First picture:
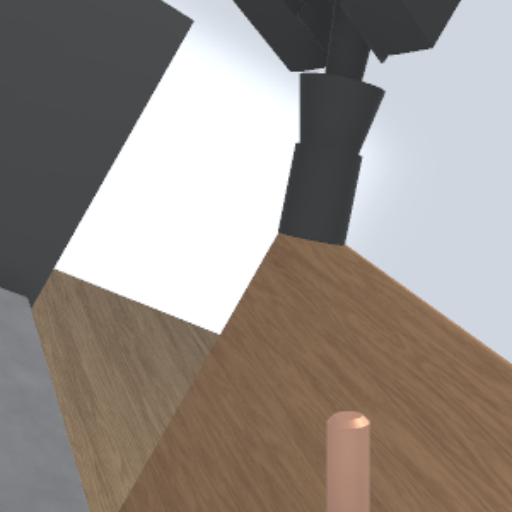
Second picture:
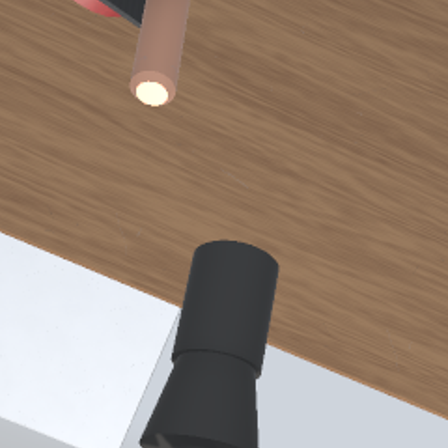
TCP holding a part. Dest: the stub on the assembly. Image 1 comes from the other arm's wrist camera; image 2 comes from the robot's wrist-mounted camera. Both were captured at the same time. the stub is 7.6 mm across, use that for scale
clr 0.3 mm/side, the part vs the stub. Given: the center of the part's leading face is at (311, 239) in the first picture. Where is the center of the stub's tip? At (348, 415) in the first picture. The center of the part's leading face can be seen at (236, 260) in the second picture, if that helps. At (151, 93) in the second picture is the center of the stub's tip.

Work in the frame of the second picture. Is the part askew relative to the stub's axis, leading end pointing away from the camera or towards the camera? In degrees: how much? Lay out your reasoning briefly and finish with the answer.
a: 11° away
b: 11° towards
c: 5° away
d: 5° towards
If it were straight, the part would be seen about 53° from end-on
It's seen about 64° from end-on
Its tail end leans 64 - 53 = 11° away from the camera, so its leading end points towards the camera
Answer: b

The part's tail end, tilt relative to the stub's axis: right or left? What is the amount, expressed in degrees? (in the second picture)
Left, 4°

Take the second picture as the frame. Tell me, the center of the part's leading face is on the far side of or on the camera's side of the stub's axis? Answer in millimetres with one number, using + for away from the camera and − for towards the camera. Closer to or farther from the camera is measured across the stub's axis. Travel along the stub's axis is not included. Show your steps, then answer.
The second picture: leading end at (236, 260), stub at (151, 93)
The first picture: leading end at (311, 239), stub at (348, 415)
Let g be the gap along the axis, d the offset away from the second picture's camera, and s the offset to the right in the second picture
s ≈ 16.5 mm
In the second picture it looks 21.5 mm out along the axis: 0.69 g + 0.72 d - 0.05 s = 21.5
In the first picture it looks 32.9 mm out along the axis: 0.96 g + 0.16 d + 0.24 s = 32.9
Solving: g = 29.7 mm, d = 2.5 mm
Answer: +2.5
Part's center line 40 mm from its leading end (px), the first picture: (351, 35)
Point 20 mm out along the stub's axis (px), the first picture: (348, 301)
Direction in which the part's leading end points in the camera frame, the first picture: [-0.20, 0.98, -0.01]
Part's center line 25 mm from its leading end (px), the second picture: (206, 415)
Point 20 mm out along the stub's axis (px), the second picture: (136, 185)
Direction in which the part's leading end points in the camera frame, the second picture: [0.14, -0.91, 0.39]
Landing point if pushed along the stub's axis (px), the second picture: (249, 120)
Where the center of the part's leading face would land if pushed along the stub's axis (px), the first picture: (311, 392)

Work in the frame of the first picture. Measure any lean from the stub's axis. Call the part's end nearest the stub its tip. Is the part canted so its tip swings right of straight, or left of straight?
Left

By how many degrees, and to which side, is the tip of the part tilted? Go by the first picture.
11° to the left
